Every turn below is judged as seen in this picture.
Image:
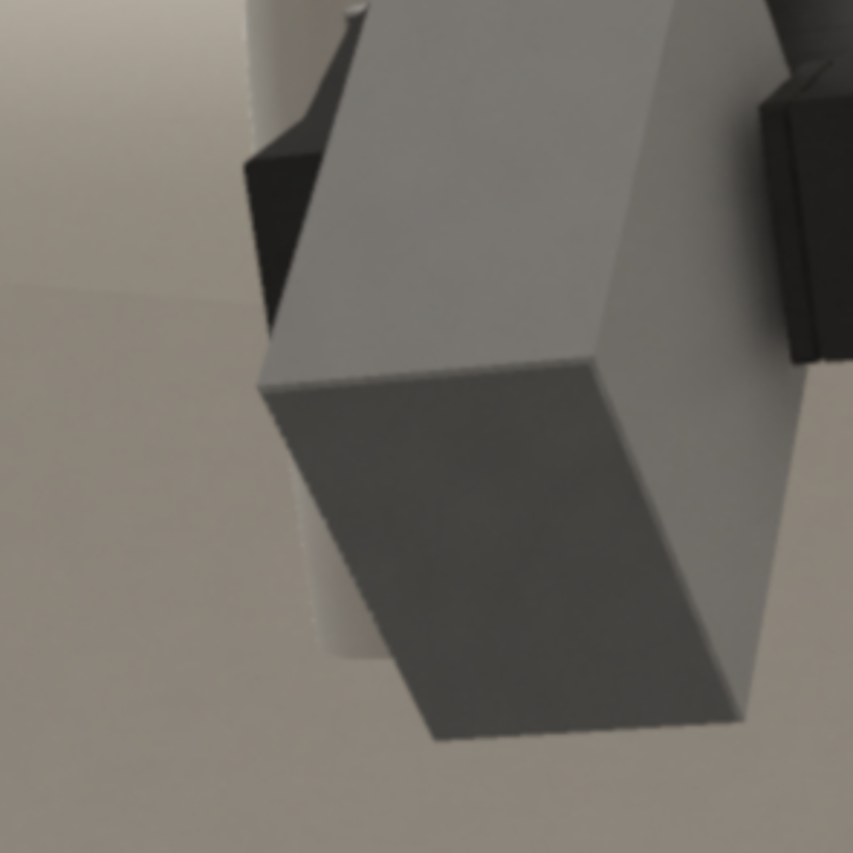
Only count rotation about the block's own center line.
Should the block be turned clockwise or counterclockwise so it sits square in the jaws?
Clockwise
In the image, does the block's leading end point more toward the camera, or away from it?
Toward
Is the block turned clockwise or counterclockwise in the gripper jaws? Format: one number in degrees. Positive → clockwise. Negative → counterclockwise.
-4.1
